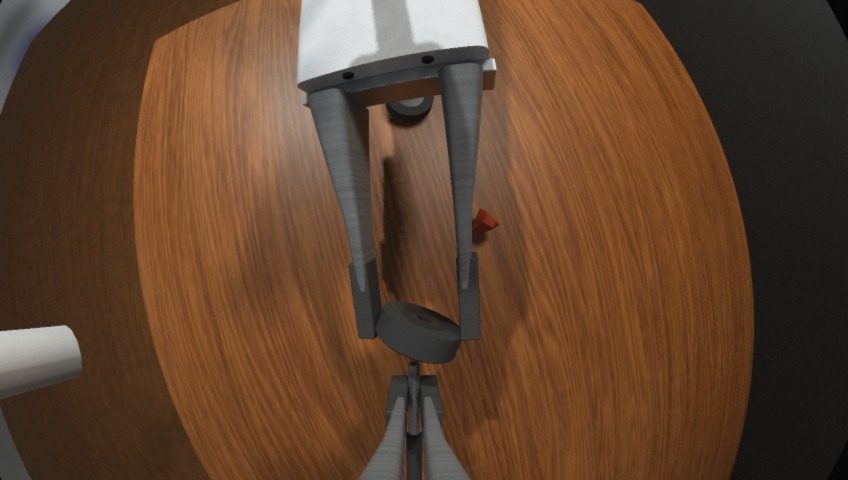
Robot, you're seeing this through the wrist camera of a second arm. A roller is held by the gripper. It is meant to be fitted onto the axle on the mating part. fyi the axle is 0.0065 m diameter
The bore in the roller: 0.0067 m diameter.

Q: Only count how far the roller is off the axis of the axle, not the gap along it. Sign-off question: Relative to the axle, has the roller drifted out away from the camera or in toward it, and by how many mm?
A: In toward the camera, 4.2 mm
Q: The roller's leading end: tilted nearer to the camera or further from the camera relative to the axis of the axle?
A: further
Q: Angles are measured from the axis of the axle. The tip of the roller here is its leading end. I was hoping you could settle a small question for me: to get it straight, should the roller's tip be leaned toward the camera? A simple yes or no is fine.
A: Yes
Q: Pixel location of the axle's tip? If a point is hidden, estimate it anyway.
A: (414,360)
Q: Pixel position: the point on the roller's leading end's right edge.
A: (453,354)
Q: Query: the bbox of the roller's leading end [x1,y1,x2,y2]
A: [375, 322, 454, 364]
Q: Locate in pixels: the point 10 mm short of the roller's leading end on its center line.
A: (422,323)
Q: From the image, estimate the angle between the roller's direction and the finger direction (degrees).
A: 25
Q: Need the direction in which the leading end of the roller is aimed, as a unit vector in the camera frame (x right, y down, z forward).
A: [-0.34, 0.94, 0.07]
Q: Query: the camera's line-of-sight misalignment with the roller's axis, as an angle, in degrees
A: 68
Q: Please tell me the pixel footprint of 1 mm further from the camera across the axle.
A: 0.8
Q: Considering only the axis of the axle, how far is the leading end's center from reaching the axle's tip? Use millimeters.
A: 11.4 mm
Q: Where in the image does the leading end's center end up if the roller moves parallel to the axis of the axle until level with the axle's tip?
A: (415,363)
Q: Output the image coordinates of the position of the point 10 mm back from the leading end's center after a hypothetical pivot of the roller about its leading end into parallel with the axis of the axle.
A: (415,321)
